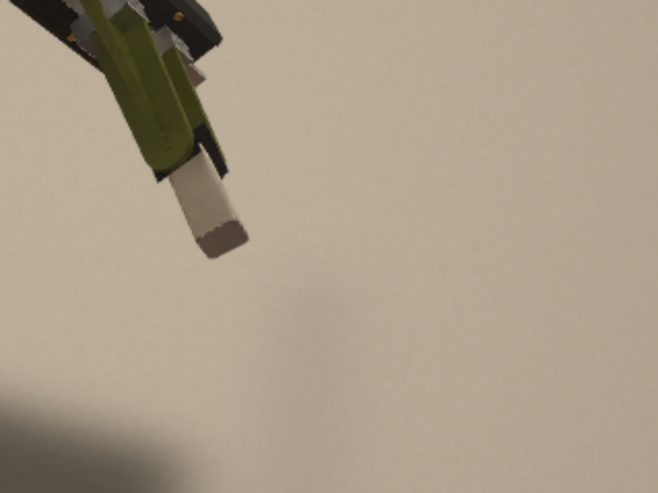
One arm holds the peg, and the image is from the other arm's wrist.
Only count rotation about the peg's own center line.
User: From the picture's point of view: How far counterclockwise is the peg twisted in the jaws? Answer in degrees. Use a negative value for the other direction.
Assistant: -13
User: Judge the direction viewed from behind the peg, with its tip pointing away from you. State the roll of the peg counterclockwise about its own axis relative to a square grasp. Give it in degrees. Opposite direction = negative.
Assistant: +13
